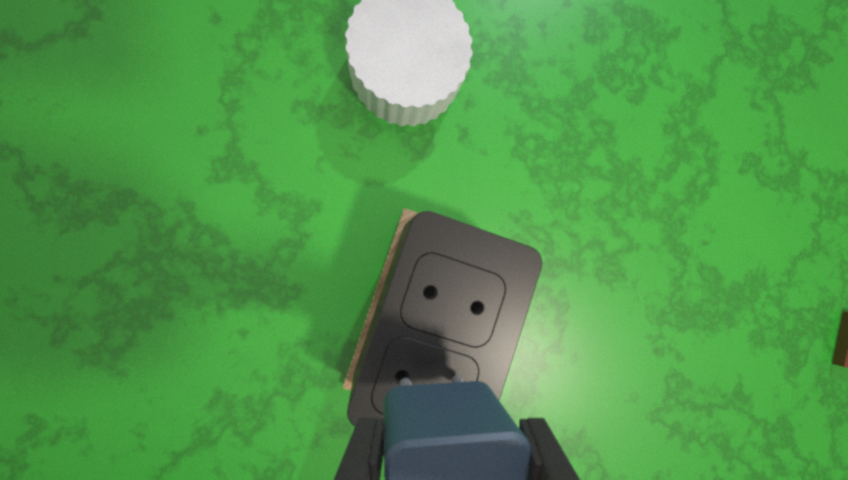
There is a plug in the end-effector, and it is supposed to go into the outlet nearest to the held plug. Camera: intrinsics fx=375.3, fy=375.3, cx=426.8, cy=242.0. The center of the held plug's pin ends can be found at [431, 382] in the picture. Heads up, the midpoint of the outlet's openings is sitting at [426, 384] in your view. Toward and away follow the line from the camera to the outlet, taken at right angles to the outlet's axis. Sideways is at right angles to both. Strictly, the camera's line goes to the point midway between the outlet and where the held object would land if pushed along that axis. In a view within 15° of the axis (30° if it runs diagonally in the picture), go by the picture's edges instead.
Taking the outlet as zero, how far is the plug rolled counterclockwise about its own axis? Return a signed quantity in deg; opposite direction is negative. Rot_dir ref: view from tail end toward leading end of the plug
19.8

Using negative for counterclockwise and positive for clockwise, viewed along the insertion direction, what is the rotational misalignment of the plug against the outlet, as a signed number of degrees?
-19.8°

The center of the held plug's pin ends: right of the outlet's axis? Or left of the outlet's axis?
right

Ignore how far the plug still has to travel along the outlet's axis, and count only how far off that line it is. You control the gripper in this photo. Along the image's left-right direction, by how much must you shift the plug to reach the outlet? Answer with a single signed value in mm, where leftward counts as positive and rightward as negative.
+2 mm

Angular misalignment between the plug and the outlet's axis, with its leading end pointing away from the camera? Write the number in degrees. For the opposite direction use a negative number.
-1.4

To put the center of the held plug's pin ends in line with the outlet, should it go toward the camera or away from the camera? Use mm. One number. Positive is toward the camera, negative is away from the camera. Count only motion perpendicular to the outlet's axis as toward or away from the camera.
-1

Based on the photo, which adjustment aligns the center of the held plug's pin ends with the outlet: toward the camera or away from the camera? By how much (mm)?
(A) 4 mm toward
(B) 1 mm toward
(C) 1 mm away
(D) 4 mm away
C

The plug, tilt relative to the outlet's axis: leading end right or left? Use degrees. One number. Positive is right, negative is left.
1.3

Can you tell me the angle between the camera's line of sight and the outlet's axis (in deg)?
21.4°

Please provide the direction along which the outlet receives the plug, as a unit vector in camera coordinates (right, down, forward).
[-0.13, 0.01, 0.99]

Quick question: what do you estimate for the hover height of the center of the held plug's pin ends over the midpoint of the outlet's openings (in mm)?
3 mm

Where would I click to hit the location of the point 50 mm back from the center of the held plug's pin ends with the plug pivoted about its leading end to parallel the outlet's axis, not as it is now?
[462, 459]

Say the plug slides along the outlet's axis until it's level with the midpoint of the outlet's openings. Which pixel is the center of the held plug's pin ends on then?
[430, 379]

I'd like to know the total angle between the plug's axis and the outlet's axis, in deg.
1.9°
